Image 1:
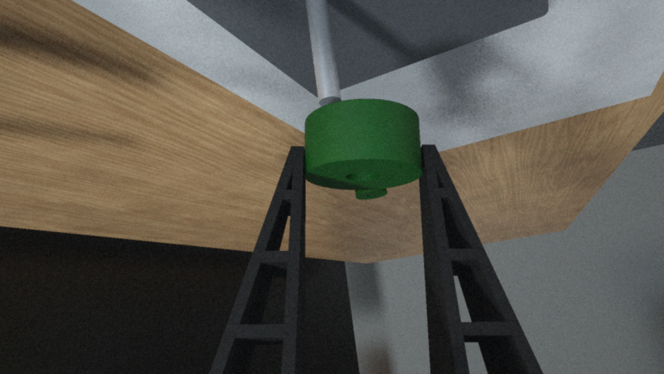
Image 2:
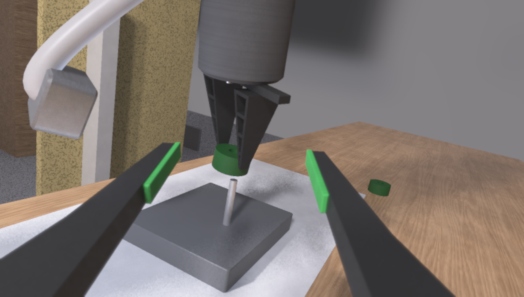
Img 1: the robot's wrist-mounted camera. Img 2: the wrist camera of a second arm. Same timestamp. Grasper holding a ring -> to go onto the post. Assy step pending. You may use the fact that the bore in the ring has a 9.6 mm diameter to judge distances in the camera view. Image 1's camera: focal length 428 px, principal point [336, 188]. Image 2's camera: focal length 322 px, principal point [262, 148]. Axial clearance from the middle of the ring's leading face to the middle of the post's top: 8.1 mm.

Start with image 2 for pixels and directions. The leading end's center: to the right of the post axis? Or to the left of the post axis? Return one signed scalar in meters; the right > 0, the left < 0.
-0.005
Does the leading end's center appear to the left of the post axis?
yes
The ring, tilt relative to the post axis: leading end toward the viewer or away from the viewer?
away
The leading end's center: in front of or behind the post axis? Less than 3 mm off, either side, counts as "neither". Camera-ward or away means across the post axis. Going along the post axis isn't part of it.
behind
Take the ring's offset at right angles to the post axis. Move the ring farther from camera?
No
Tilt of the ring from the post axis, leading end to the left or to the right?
left
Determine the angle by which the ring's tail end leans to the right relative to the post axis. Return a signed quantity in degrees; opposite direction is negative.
+5.0
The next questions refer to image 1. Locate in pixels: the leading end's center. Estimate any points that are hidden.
[361, 123]
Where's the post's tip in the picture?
[330, 101]
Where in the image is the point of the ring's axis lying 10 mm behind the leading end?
[362, 156]
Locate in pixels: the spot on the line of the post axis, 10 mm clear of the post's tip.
[334, 133]
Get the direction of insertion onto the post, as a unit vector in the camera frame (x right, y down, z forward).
[-0.13, -0.96, 0.26]
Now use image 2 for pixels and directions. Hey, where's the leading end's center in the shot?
[229, 167]
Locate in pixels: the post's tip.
[233, 179]
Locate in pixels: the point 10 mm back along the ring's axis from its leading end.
[232, 157]
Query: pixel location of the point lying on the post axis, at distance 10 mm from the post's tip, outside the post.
[235, 168]
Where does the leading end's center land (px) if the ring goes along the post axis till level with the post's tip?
[228, 176]
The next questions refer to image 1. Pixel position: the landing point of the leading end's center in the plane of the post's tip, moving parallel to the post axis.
[357, 97]
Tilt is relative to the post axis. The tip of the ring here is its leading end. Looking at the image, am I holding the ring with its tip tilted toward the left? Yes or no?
No
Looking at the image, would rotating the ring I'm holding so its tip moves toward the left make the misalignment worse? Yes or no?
No
